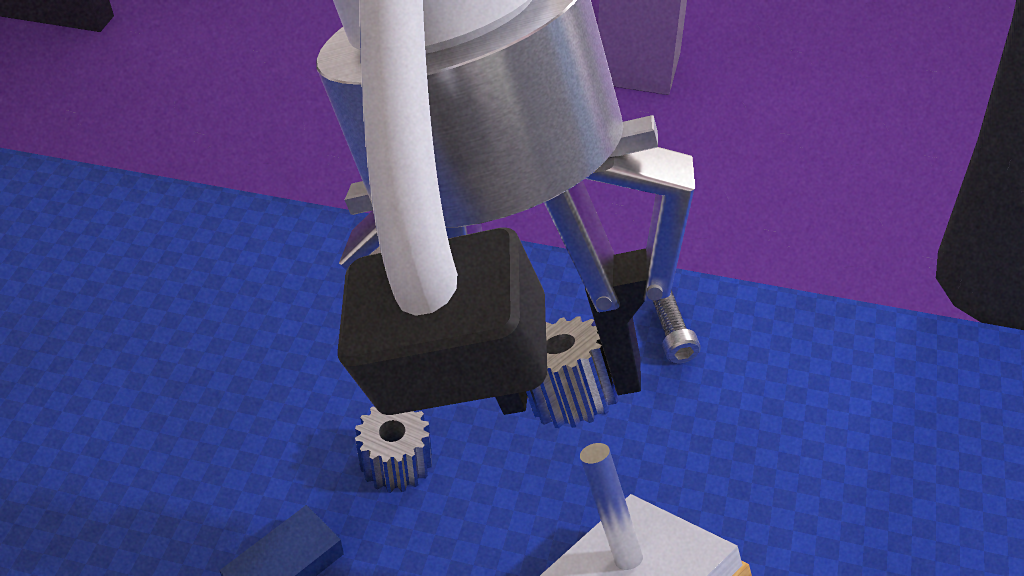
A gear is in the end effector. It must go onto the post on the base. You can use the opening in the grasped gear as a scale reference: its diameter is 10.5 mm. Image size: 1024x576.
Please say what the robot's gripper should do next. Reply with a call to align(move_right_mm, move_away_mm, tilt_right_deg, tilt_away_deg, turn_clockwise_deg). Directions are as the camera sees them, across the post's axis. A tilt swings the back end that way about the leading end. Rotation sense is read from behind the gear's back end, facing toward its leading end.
align(0.1, 0.0, 0, 0, 0)

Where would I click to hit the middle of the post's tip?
(594, 453)

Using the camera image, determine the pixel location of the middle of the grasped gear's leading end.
(576, 398)

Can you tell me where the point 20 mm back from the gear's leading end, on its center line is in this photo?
(560, 348)

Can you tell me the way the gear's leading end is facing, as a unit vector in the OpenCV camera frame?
[0.28, 0.83, 0.49]

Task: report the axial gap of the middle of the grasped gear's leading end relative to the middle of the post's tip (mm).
23.1 mm

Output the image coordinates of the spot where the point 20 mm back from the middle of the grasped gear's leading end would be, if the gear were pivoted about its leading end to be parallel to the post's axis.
(560, 348)

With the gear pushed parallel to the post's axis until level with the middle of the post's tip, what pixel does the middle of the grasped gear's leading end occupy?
(594, 453)
